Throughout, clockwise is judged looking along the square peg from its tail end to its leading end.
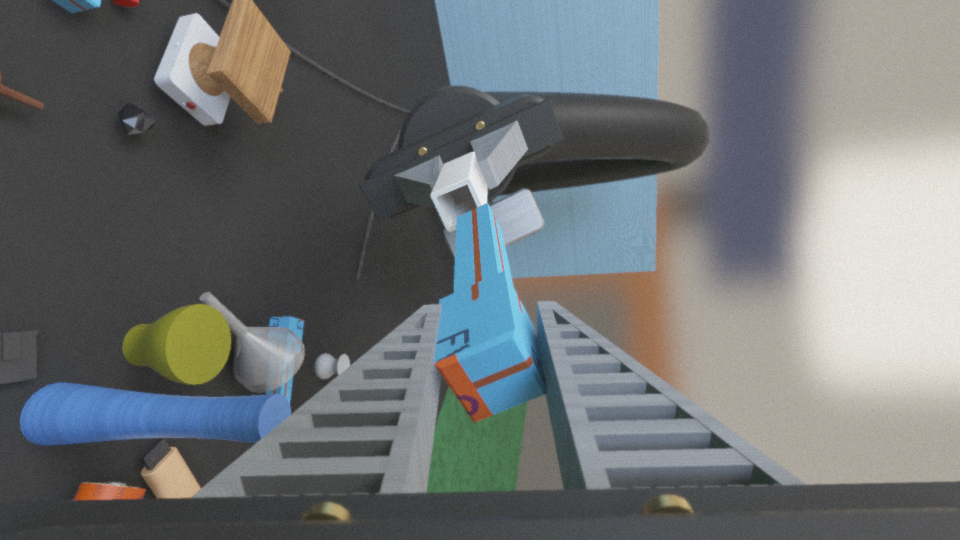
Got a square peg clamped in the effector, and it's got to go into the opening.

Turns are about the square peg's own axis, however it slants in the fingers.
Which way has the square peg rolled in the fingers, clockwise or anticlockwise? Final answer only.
Anticlockwise
